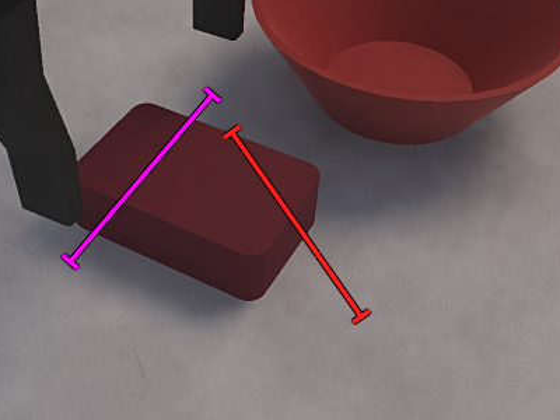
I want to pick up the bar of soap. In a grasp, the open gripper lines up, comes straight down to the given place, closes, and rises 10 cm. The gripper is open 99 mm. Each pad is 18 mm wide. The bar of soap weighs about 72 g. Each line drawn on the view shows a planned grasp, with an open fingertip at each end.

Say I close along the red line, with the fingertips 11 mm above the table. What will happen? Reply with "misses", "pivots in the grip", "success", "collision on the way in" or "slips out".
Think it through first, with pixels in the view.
Open fingertips: (231, 132) and (361, 316)
Way in: clear.
The fingers overlap it by 12 mm from their tips.
They meet a corner or a slope.
That's too steep for friction to hold.
Answer: slips out
